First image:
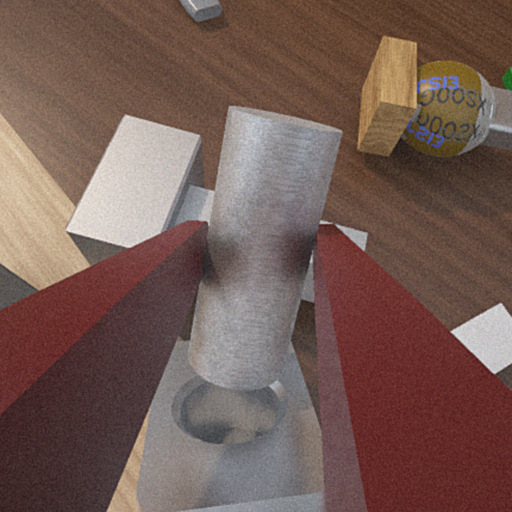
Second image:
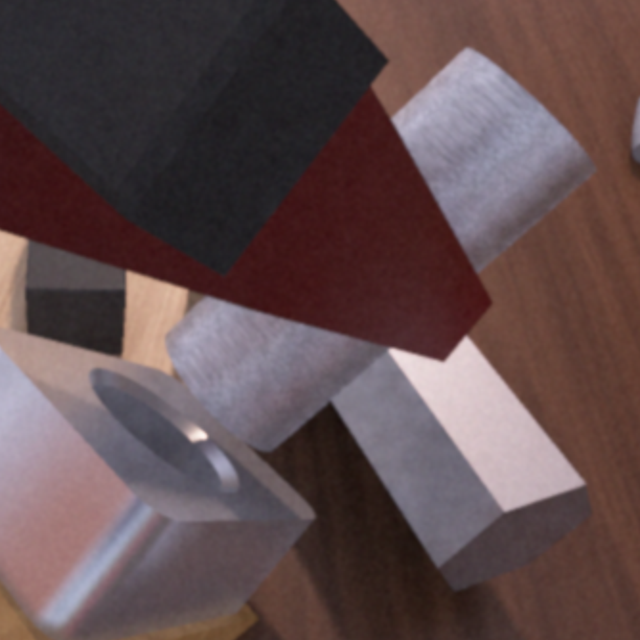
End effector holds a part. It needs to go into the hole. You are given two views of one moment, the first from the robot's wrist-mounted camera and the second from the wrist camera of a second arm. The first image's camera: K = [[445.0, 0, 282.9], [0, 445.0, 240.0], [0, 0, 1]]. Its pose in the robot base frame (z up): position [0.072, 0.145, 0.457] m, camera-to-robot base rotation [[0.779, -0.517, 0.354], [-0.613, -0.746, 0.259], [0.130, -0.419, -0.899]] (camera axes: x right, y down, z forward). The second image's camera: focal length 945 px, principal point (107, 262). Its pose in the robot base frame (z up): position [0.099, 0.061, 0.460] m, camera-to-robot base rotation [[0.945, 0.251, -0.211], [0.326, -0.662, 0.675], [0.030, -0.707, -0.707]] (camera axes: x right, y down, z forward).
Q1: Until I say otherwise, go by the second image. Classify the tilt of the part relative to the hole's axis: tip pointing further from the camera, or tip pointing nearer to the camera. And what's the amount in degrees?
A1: 6° further
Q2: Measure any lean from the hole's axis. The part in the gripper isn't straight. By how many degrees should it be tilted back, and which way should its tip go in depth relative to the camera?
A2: 6°, tip toward the camera
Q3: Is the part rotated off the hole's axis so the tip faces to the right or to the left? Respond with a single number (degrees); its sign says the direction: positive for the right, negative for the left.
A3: -9
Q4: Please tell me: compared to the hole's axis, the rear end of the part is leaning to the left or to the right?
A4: Right
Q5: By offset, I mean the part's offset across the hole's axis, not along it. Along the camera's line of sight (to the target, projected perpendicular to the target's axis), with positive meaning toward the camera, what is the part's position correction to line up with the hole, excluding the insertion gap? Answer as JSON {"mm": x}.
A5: {"mm": 2.9}
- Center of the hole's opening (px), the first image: (230, 400)
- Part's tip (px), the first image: (236, 358)
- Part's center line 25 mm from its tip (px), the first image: (253, 275)
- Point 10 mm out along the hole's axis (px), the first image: (229, 369)
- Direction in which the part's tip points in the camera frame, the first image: [-0.21, 0.92, 0.32]
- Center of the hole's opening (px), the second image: (164, 427)
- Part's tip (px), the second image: (220, 388)
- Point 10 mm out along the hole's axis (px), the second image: (200, 381)
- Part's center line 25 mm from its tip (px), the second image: (331, 288)
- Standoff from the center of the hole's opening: 10.6 mm
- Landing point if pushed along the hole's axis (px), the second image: (183, 437)
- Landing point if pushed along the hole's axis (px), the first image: (237, 390)
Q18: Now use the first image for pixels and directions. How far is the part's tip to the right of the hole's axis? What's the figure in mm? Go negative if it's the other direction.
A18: 1.9
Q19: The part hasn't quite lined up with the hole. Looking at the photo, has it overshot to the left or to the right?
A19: It has overshot to the right.
